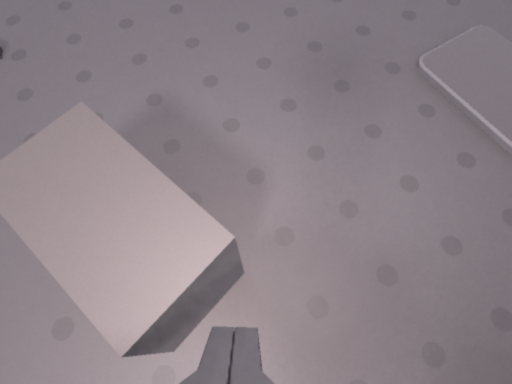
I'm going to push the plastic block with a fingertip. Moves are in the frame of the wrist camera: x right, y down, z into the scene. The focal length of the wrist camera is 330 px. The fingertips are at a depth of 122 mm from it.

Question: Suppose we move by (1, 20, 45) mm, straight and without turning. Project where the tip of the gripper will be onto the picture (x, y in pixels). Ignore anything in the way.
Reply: (242, 345)

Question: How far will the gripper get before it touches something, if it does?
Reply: All the way
